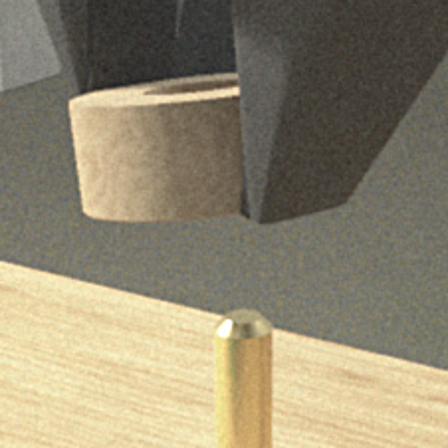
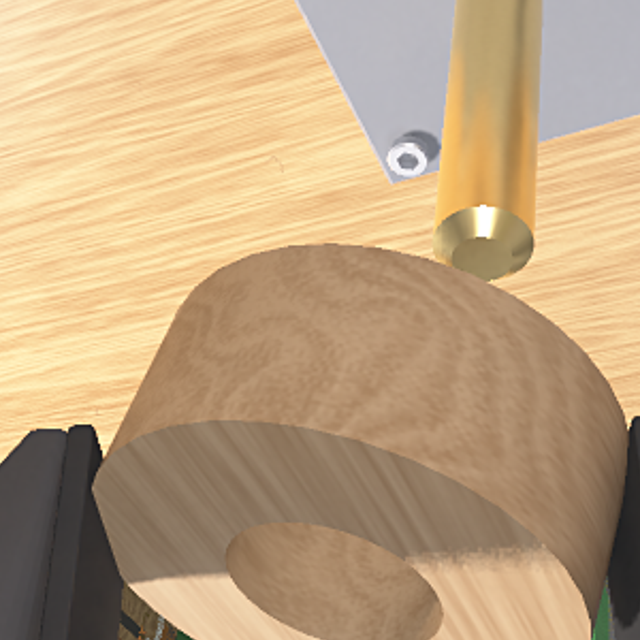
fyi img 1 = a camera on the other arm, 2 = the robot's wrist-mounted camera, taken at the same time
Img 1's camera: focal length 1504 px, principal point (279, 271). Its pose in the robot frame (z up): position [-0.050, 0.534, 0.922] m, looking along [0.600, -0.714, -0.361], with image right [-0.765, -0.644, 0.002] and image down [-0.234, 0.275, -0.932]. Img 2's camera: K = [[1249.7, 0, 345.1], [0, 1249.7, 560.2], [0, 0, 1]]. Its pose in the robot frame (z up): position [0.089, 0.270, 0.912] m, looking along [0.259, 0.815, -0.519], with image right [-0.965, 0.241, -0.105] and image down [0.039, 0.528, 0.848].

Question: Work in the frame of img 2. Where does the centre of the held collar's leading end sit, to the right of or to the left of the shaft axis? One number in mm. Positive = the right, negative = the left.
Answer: -7.1
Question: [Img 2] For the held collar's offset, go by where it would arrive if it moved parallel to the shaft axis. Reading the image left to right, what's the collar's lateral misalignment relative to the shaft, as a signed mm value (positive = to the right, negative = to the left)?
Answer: -7.1 mm
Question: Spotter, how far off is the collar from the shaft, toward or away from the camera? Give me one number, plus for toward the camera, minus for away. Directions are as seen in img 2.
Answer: -1.3 mm
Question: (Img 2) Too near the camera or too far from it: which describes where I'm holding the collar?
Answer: Too far from it.
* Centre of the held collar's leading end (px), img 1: (211, 195)
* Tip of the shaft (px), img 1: (243, 316)
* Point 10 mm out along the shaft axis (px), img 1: (242, 261)
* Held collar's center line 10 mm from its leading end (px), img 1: (205, 137)
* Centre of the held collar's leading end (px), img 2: (391, 423)
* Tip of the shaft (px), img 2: (481, 259)
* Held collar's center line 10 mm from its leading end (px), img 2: (361, 510)
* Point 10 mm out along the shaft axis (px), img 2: (476, 337)
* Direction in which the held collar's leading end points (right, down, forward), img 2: [0.29, -0.82, 0.50]
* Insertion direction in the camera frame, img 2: [0.10, -0.85, 0.52]
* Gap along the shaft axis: 19.9 mm
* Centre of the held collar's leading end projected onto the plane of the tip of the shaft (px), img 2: (409, 264)
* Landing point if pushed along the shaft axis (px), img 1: (213, 305)
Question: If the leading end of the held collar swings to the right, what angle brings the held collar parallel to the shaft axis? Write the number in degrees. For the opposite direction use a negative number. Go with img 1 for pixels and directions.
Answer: -5.8
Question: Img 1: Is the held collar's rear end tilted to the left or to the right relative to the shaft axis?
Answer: Left
